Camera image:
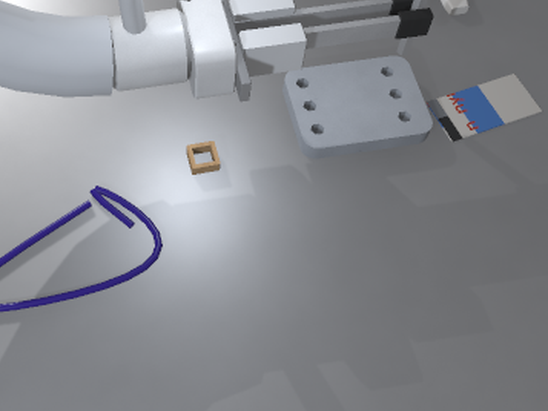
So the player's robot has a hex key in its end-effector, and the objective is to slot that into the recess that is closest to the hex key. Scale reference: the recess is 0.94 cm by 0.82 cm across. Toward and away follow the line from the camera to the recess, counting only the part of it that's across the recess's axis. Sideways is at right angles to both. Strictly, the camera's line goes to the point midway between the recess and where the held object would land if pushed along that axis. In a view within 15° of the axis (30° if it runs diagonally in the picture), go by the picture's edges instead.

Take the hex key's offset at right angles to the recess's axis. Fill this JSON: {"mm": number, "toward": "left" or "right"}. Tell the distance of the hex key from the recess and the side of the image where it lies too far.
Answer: {"mm": 4.9, "toward": "right"}

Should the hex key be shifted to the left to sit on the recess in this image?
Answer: Yes
